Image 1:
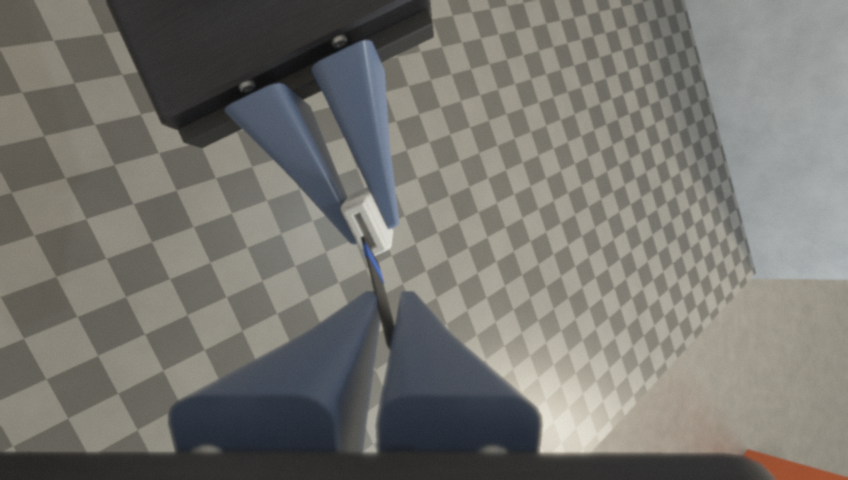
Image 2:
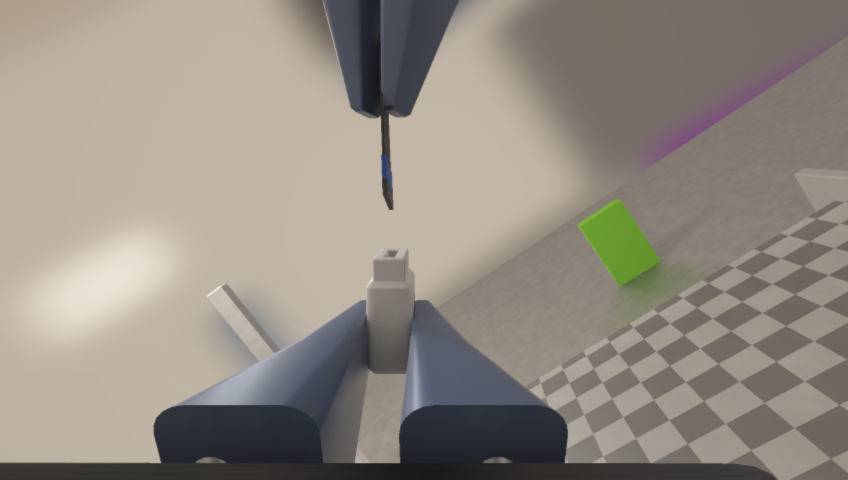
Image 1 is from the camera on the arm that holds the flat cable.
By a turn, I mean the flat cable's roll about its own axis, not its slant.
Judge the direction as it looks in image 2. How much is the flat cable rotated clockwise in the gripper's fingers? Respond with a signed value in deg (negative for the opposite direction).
19

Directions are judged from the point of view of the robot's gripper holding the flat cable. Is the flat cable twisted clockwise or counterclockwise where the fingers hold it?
counterclockwise

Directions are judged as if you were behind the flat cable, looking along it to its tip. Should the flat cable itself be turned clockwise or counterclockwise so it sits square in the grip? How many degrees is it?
clockwise, 19°

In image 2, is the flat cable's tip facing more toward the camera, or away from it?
toward

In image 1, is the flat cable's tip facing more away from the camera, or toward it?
away
